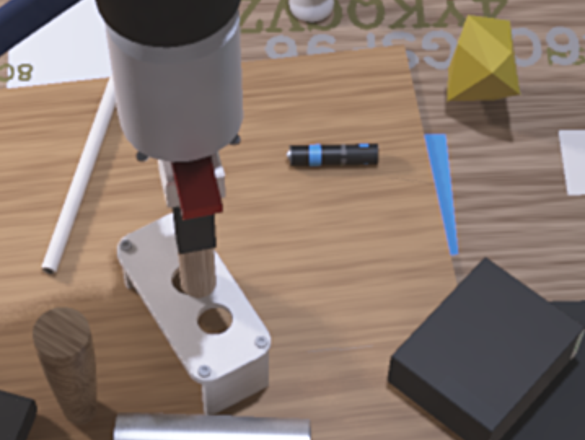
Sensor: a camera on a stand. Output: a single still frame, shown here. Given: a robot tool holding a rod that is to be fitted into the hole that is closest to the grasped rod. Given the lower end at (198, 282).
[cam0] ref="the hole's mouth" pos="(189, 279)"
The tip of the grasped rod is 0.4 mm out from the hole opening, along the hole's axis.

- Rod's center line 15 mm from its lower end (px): (197, 264)
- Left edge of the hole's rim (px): (171, 280)
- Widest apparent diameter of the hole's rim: 36 px
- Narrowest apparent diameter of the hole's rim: 31 px
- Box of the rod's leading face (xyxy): [181, 267, 216, 297]
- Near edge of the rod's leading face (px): (200, 297)
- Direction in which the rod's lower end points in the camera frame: [0.03, 0.51, 0.86]
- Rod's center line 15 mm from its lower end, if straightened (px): (197, 265)
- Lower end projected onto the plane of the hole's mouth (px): (199, 283)

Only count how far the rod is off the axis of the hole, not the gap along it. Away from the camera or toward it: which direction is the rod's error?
Toward the camera.

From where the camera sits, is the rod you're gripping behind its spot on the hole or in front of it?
In front

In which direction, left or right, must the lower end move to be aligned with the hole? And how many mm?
4.2 mm left

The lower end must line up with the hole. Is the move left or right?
Left
